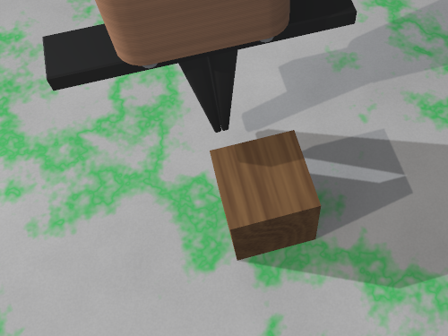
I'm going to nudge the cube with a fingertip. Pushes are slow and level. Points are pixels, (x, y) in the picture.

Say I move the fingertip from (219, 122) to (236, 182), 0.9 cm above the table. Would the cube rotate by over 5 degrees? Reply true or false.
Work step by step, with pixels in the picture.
In the picture, it goes mostly down.
The center of mass is at (264, 196). Projected to the push's height, it's at (265, 203).
The push's line passes left of the center of mass.
Pushing down, left of the center of mass, turns it counterclockwise.
Answer: true
